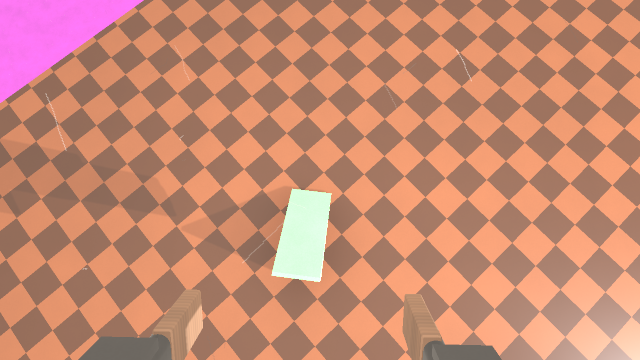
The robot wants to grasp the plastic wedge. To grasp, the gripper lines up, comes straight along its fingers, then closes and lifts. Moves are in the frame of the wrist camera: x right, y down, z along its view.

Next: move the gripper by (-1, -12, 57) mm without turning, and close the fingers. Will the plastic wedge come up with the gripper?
Yes

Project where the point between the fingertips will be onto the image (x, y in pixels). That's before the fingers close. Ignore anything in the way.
(305, 251)

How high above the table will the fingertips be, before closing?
18 mm

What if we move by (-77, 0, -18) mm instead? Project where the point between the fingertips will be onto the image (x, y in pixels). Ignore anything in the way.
(75, 330)

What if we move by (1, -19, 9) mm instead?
(304, 257)

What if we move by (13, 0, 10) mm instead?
(334, 302)
